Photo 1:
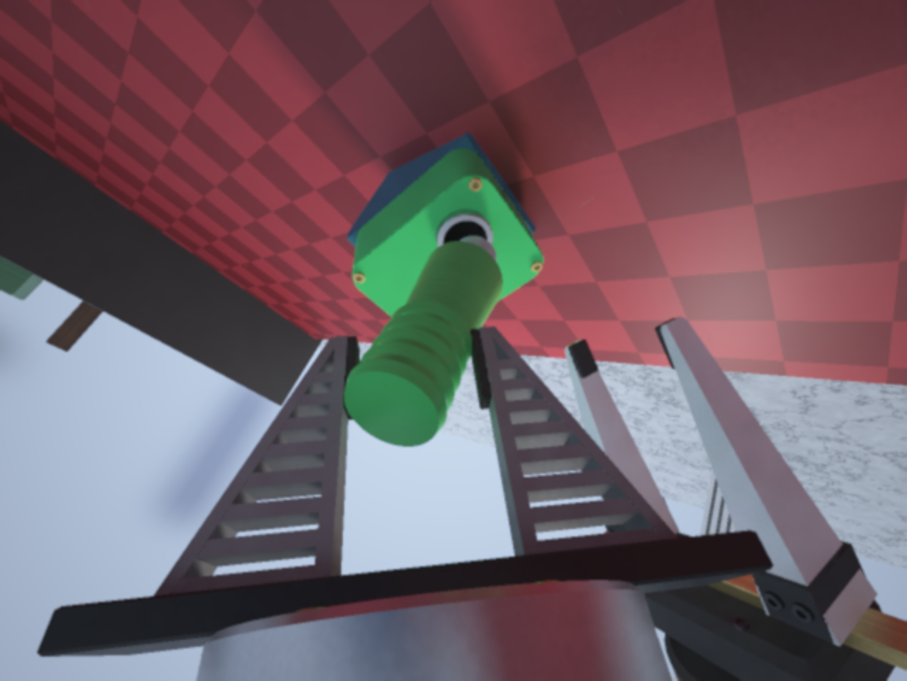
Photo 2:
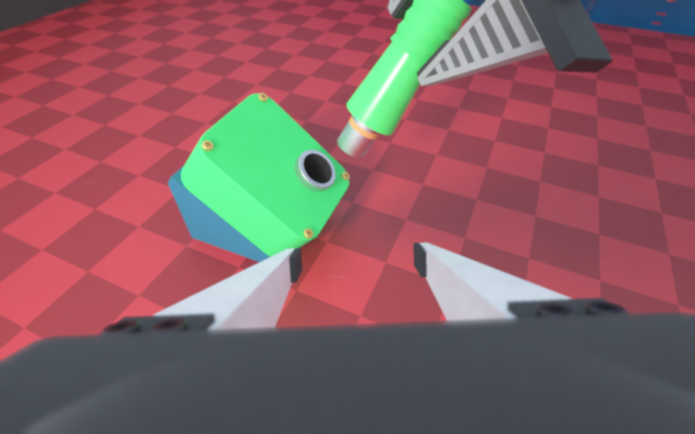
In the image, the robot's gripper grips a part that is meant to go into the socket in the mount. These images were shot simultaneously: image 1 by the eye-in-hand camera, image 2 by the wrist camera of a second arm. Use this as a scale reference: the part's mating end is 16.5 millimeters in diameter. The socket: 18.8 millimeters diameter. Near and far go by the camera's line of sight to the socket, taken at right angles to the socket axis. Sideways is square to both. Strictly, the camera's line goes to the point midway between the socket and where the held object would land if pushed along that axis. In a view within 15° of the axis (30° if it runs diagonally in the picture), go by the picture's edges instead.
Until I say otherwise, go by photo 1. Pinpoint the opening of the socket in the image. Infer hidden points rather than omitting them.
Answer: (465, 241)
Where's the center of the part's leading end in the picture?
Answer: (475, 256)
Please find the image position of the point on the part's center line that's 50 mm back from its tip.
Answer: (434, 330)
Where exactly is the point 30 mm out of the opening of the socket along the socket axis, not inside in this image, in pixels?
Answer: (476, 281)
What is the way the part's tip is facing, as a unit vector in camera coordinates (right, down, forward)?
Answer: [0.27, -0.56, 0.79]
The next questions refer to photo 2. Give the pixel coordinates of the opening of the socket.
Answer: (318, 168)
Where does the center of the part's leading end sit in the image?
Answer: (350, 148)
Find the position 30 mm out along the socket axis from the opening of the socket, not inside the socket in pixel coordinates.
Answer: (350, 141)
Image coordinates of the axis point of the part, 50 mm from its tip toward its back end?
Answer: (406, 62)
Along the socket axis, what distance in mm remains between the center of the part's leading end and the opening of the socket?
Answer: 22.9 mm
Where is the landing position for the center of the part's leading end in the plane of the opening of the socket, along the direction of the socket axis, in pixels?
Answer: (326, 168)
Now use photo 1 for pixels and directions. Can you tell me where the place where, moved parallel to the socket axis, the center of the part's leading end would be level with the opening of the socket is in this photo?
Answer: (466, 228)
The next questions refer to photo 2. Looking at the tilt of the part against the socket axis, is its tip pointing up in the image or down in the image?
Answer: down
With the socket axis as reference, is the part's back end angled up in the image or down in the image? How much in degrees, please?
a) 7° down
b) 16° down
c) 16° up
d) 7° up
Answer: c
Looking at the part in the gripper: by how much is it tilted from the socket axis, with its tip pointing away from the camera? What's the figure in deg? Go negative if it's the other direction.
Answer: -16
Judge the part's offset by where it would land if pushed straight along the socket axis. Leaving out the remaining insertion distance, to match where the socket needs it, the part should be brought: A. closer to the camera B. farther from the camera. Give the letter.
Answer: A
